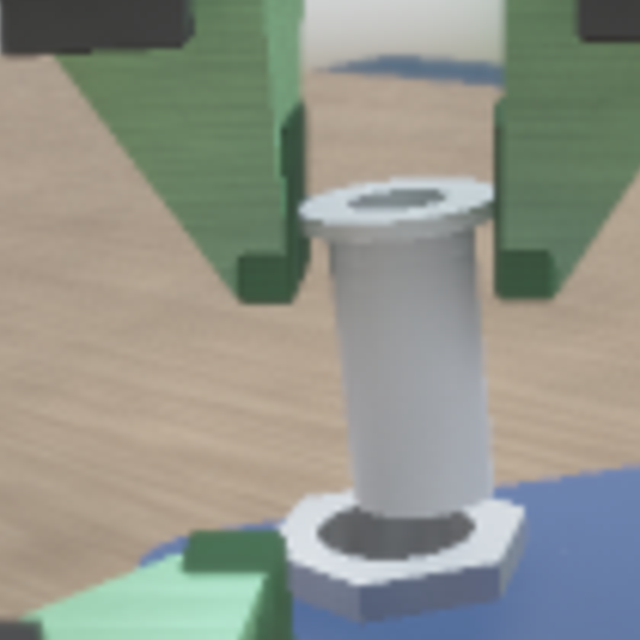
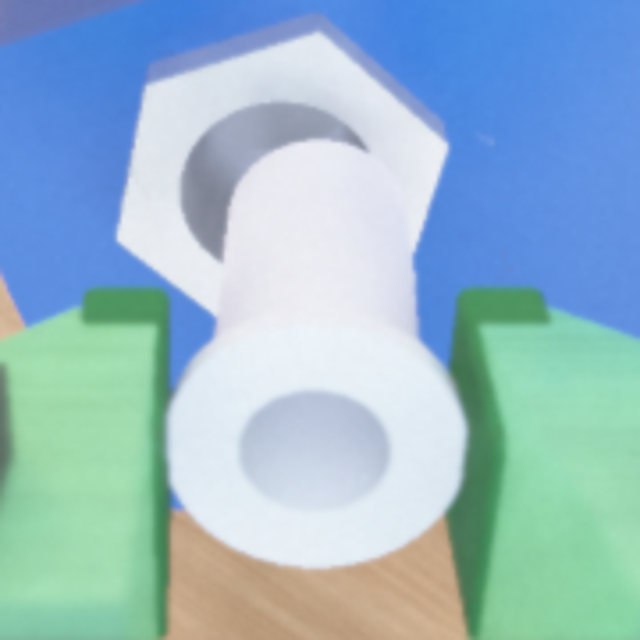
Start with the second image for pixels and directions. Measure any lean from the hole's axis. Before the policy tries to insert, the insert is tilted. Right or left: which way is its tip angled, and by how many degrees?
Right, 2 degrees
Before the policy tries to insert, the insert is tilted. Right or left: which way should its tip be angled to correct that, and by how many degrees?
Left, 2 degrees
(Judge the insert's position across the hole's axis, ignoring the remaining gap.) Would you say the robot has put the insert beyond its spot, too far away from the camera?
Yes
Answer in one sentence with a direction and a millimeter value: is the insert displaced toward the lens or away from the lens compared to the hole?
It is displaced 0.6 mm away from the lens.
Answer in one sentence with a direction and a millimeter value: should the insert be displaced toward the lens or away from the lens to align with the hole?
It should be displaced 0.6 mm toward the lens.
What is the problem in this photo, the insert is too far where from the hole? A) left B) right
B
